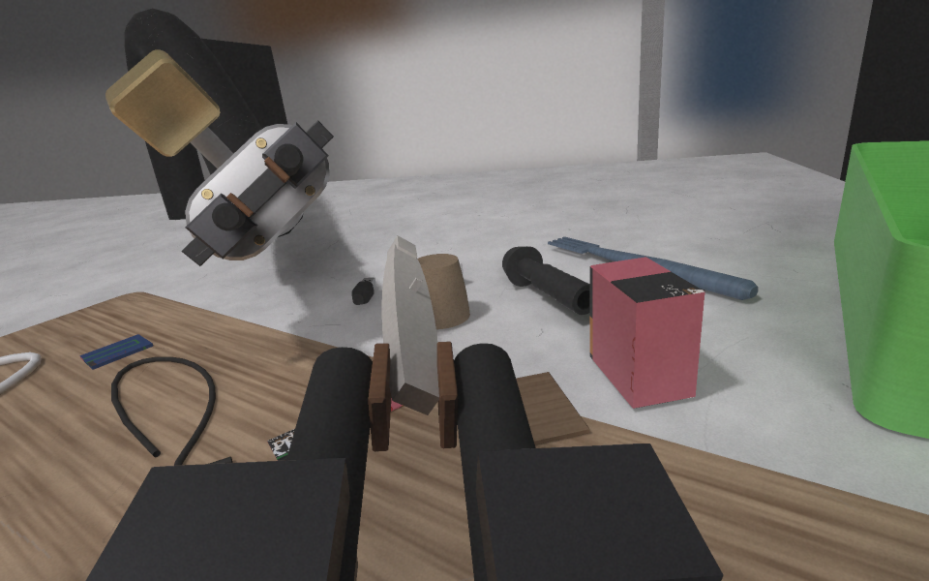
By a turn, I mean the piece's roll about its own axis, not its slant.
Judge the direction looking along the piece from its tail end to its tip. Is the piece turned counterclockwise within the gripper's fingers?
no
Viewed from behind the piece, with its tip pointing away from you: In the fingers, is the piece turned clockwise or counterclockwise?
clockwise
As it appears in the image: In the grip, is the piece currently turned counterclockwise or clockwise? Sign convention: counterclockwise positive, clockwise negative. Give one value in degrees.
-32
